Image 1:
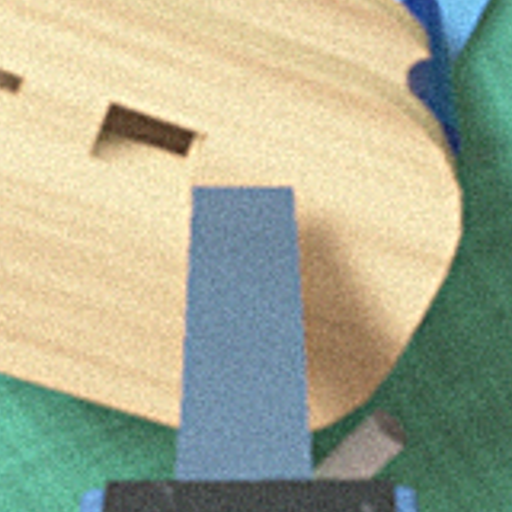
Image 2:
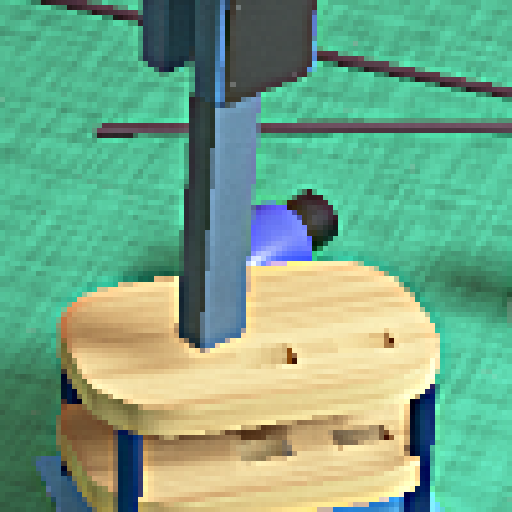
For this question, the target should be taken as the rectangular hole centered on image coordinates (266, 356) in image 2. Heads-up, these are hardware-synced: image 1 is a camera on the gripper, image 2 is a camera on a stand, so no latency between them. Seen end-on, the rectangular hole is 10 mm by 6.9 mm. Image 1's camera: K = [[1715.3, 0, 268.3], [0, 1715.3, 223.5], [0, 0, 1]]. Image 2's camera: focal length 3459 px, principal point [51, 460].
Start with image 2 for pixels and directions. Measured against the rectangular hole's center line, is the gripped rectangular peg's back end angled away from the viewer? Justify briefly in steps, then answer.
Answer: Tip at [210, 334]
30 mm back along its center line: [219, 189]
If it were straight, that would be at [214, 182]
The difference has a component of 6.5 px toward the viewer
At about 2.67 px/mm, that's 6.5 / 2.67 = 2.4 mm
Its back end leans asin(2.4 / 30) = 5° that way, so its tip points away from the viewer
So: no

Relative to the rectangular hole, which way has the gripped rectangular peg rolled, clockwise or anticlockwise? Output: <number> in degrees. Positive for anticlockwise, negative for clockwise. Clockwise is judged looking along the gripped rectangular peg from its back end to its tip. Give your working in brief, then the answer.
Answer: Across its tip, its midline runs from [189, 343] to [232, 325]
Matched to the rectangular hole, that would run from [184, 338] to [237, 331]
So it's rolled about 22° anticlockwise
So: +22

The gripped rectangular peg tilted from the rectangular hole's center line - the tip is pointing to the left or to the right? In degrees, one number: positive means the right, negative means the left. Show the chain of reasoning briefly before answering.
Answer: Tip at [210, 334]
30 mm back along its center line: [219, 189]
If it were straight, that would be at [214, 182]
The difference has a component of 5.9 px to the right
At about 5.85 px/mm, that's 5.9 / 5.85 = 1.0 mm
Its back end leans asin(1.0 / 30) = 2° that way, so its tip points to the left
So: -2

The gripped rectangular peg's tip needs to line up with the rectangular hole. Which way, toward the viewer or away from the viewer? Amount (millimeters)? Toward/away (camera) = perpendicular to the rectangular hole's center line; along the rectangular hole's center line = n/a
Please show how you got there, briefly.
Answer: Image 2: tip at [210, 334], rectangular hole at [266, 356]
Image 1: tip at [243, 216], rectangular hole at [147, 145]
Let g be the gap along the axis, d the offset away from image 2's camera, and s the offset to the right in image 2
s ≈ -10.0 mm
In image 2 it looks 3.5 mm out along the axis: 0.87 g + 0.5 d = 3.5
In image 1 it looks 10.0 mm across the axis (right is positive): -0.53 d - 0.85 s = 10.0
Solving: g = 5.6 mm, d = -2.8 mm
So: away, 2.8 mm

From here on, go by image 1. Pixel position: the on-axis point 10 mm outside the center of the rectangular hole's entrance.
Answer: [139, 202]

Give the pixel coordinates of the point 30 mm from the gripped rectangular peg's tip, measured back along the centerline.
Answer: [243, 396]

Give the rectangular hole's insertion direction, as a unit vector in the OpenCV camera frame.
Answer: [0.01, -0.56, 0.83]

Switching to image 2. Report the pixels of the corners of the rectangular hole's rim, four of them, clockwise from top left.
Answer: [233, 350], [287, 343], [299, 362], [245, 369]

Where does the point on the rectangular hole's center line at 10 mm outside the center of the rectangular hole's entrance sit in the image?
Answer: [268, 307]

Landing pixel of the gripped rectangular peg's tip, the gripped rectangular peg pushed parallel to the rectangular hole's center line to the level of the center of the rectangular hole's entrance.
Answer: [210, 362]

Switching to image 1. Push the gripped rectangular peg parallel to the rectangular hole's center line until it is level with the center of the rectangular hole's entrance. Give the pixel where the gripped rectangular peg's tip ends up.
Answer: [244, 184]

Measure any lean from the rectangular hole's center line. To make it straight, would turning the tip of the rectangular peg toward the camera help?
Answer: Yes

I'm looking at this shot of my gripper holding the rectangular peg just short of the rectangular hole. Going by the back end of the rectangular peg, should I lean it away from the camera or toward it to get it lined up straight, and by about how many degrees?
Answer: Away from the camera, 5°
